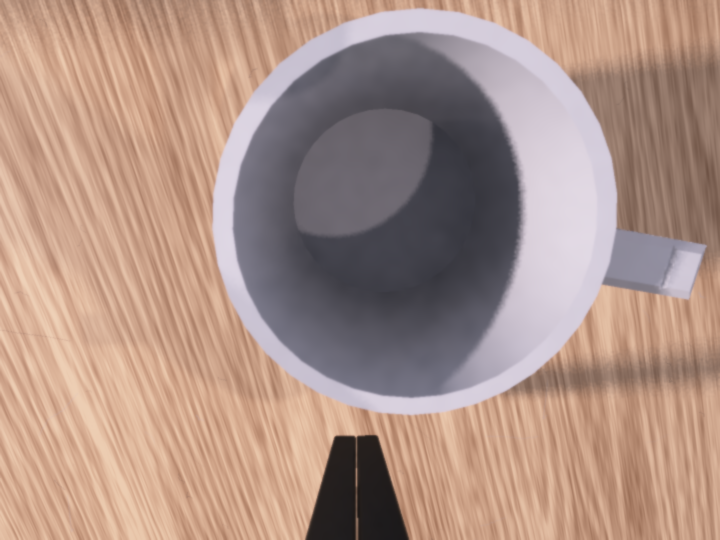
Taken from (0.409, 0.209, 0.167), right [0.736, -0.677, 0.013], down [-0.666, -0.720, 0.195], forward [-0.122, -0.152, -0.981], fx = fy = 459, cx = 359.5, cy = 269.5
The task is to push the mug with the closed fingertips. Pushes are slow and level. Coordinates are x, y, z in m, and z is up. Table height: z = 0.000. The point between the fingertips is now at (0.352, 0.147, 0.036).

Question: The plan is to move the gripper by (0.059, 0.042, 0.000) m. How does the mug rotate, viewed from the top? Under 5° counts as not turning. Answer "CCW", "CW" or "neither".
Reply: neither

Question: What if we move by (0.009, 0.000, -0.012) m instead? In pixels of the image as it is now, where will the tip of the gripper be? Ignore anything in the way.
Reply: (375, 411)
